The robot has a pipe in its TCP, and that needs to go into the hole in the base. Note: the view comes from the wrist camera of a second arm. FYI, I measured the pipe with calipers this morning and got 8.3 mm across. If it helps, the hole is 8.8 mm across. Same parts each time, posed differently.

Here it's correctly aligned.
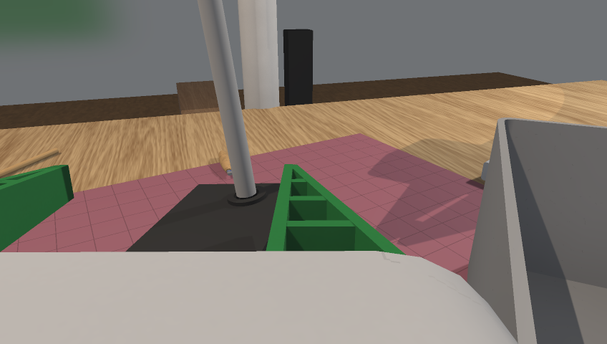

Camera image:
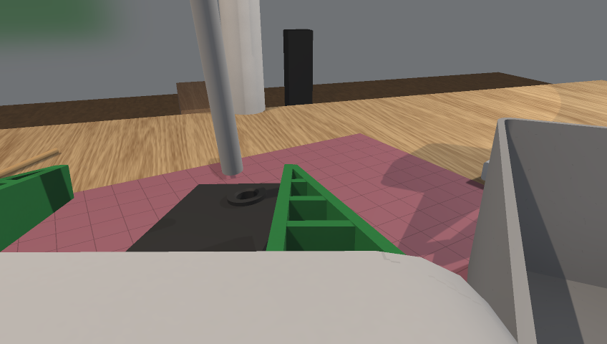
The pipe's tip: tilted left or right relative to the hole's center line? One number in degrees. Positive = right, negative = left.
-1
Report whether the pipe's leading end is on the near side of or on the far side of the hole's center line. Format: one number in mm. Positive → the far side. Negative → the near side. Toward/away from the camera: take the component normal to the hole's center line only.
-3.2
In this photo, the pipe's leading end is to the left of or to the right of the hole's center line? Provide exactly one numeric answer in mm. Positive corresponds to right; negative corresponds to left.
-3.6

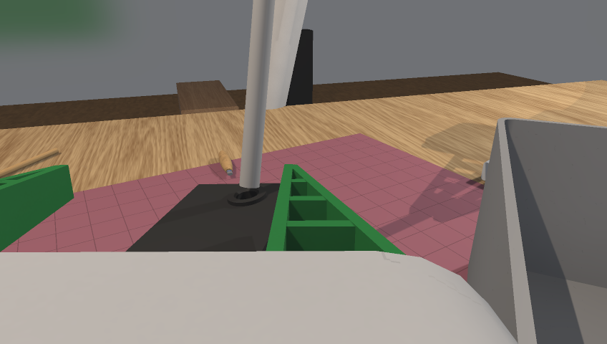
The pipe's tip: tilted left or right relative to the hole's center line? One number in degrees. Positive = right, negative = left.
-15
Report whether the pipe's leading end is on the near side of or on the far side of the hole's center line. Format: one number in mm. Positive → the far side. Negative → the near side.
0.4
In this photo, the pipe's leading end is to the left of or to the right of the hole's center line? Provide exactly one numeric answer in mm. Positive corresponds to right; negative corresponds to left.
1.8

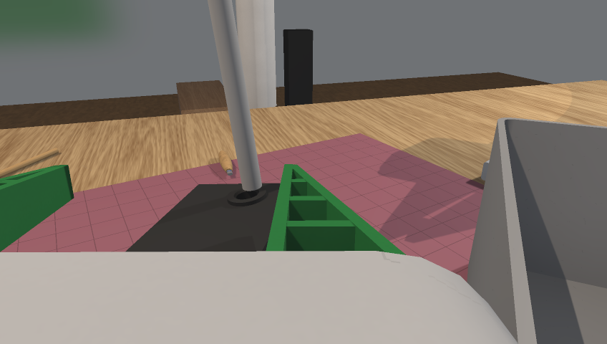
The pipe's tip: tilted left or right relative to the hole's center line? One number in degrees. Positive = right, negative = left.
0
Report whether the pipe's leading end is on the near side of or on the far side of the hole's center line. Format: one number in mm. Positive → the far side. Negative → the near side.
2.7
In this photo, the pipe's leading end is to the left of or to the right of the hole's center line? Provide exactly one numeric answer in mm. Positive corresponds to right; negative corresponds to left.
2.9
